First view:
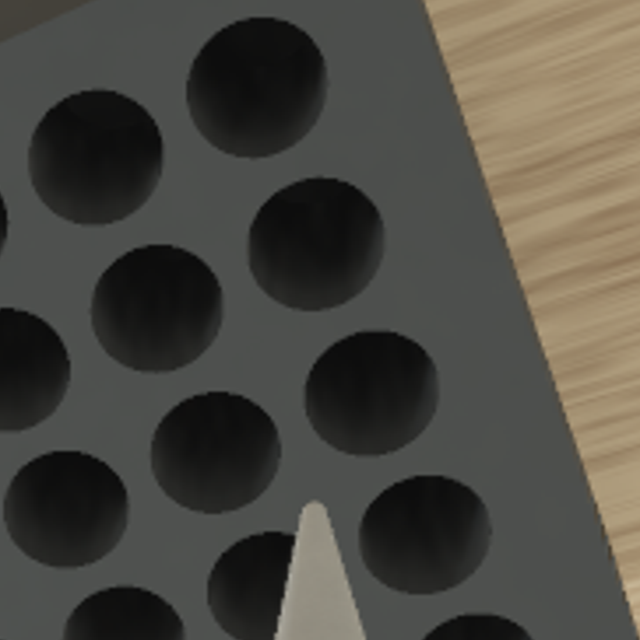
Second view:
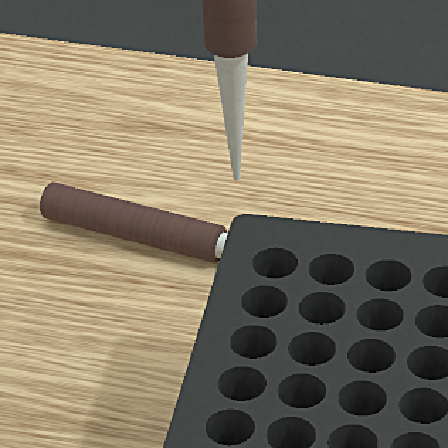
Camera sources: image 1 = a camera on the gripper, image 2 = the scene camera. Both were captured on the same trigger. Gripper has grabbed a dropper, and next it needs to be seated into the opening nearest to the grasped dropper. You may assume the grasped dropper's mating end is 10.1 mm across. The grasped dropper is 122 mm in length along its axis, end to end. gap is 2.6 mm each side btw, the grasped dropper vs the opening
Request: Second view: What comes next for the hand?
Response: It's lined up and straight, so guide it straight in.
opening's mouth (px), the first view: (315, 245)
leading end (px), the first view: (313, 513)
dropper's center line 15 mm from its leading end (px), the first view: (316, 581)
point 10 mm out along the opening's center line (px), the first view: (317, 269)
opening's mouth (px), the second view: (242, 383)
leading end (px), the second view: (236, 178)
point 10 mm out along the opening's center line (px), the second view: (240, 360)
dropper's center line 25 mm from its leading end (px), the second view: (233, 109)
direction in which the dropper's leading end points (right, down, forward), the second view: [0.06, 0.79, 0.61]
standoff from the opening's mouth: 84 mm
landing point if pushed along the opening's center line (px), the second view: (246, 385)
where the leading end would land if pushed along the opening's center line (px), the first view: (301, 244)

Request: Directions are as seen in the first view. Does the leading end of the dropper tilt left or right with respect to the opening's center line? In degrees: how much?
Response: 0 degrees
